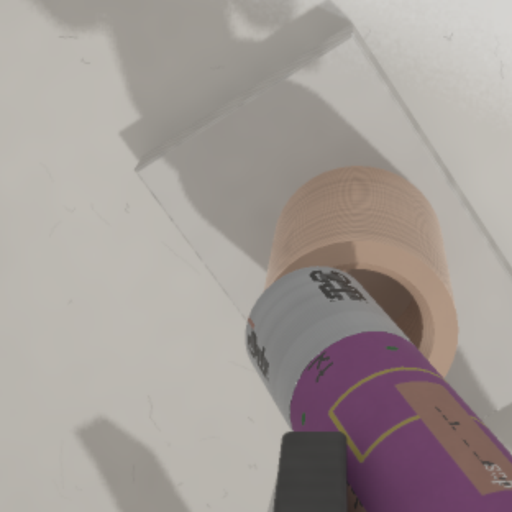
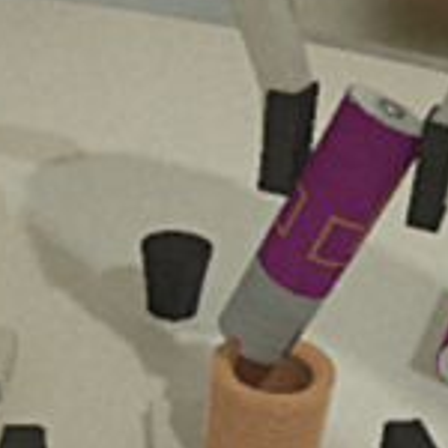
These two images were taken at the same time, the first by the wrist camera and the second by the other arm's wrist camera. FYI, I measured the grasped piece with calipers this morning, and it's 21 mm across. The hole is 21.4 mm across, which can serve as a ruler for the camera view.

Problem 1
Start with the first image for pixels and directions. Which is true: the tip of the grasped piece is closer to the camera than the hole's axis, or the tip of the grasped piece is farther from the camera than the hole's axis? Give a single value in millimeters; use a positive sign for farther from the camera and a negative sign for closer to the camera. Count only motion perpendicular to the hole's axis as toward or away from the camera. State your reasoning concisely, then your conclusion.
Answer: The first image: leading end at (308, 327), hole at (357, 333)
The second image: leading end at (253, 335), hole at (274, 365)
Let g be the gap along the axis, d the offset away from the first image's camera, and s the offset to the right in the first image
s ≈ -7.9 mm
In the first image it looks -1.0 mm out along the axis: 0.46 g + 0.89 d + 0.04 s = -1.0
In the second image it looks 7.0 mm out along the axis: 0.83 g - 0.53 d - 0.17 s = 7.0
Solving: g = 4.8 mm, d = -3.2 mm
=> -3.2
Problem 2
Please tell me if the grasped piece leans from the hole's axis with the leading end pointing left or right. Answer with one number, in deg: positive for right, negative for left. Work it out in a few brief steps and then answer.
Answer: Leading end at (308, 327)
30 mm back along its center line: (379, 424)
If it were straight, that would be at (299, 431)
The difference has a component of 80.3 px right
At about 7.53 px/mm, that's 80.3 / 7.53 = 10.7 mm
Its rear end leans asin(10.7 / 30) = 21° that way, so its leading end points left
=> -21
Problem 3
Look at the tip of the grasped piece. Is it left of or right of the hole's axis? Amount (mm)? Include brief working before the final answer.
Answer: Leading end at (308, 327), hole at (357, 333)
Gap along the axis ≈ 4.8 mm
Pushed straight in, it lands at (310, 313)
Its miss has a component of 48.6 px left
Scale that way ≈ 6.18 px/mm
Offset = 48.6 / 6.18 = 7.9 mm
=> 7.9 mm left
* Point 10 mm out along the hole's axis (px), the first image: (357, 363)
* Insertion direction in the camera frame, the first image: [0.00, -0.31, 0.95]
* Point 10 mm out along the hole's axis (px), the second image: (279, 332)
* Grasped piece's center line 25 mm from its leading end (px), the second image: (298, 264)
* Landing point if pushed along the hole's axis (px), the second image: (251, 350)
